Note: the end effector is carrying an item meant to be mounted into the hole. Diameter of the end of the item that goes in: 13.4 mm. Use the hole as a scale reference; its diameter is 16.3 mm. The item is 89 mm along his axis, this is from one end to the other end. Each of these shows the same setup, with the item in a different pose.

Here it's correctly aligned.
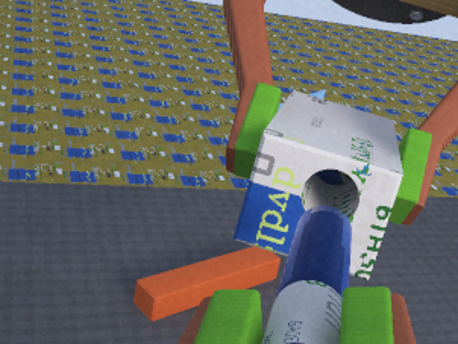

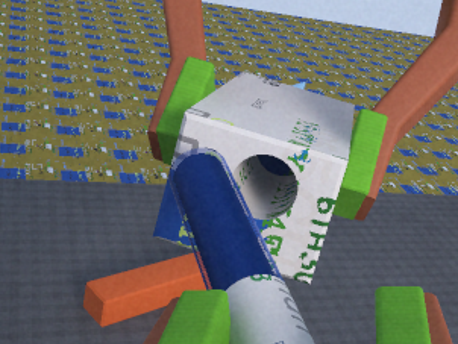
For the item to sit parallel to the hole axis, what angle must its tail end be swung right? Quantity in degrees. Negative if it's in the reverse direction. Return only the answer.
-25

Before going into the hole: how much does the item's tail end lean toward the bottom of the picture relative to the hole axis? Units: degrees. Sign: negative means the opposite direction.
+19

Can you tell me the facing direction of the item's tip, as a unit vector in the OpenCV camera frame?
[-0.37, -0.48, 0.80]

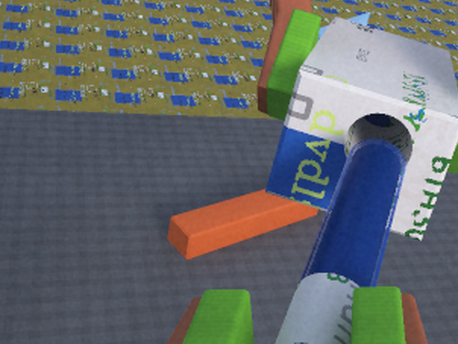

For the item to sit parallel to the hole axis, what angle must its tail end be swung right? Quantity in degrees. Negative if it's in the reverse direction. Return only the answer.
+6

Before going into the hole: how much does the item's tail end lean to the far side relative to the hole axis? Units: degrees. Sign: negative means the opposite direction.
+15

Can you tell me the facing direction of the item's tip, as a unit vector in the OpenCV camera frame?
[0.24, -0.51, 0.82]

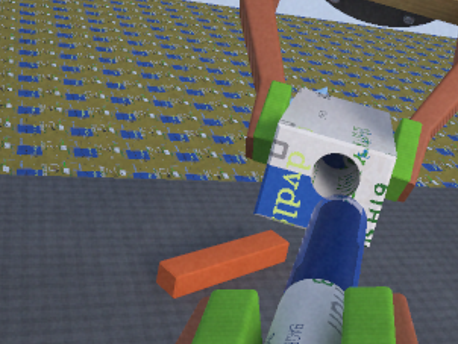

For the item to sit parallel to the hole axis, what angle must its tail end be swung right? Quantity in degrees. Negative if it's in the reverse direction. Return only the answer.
+3

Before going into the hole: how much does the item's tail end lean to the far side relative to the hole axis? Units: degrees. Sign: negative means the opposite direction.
+3

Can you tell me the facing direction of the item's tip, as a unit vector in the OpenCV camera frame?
[0.11, -0.24, 0.96]
